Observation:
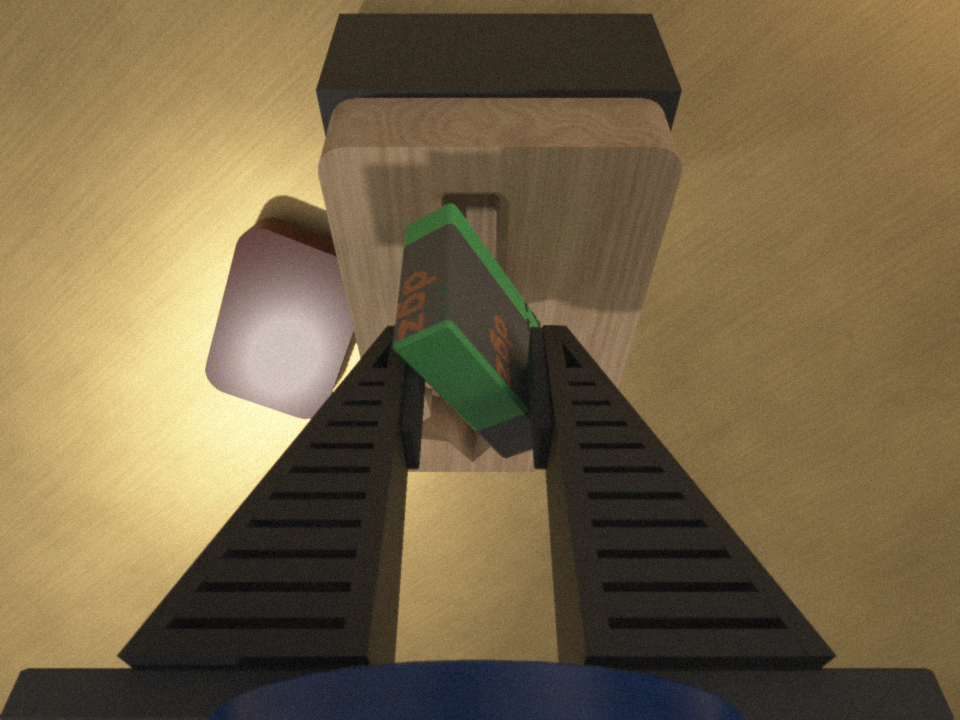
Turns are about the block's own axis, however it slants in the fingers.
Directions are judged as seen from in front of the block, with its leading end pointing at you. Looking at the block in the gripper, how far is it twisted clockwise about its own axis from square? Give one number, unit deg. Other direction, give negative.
31
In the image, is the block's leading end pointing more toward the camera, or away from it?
Away
